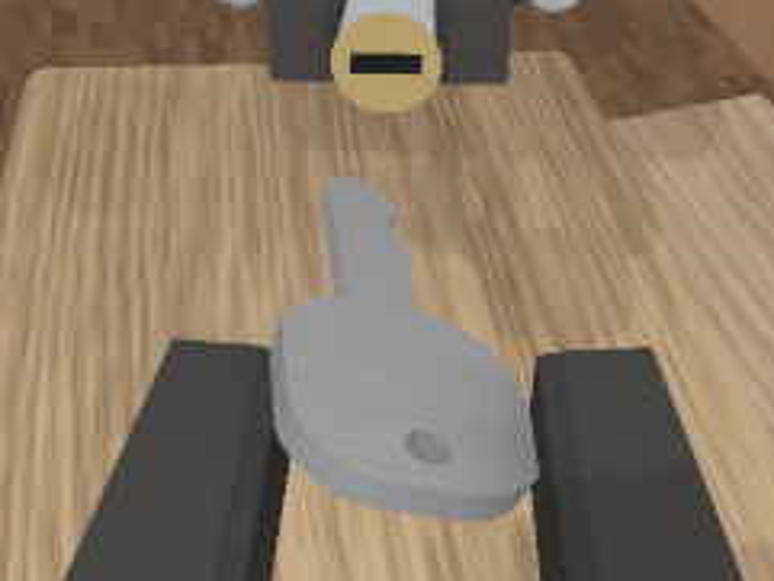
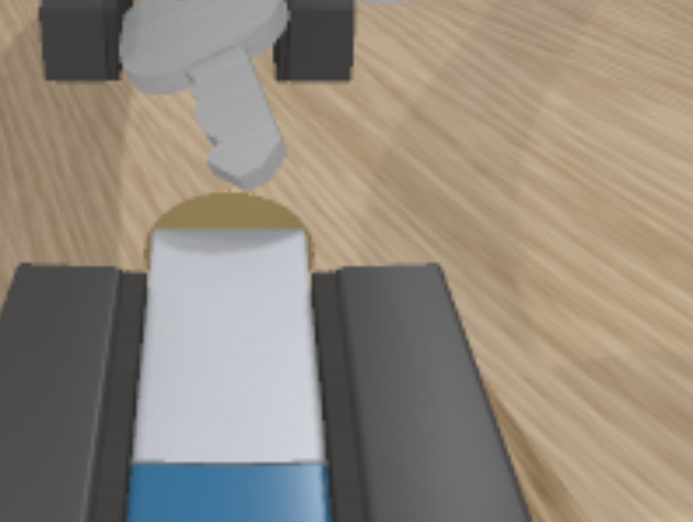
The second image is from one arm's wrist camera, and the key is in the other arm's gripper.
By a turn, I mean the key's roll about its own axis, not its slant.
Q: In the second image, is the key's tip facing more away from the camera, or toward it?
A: toward
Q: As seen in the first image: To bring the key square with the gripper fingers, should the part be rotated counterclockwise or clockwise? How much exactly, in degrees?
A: counterclockwise, 24°
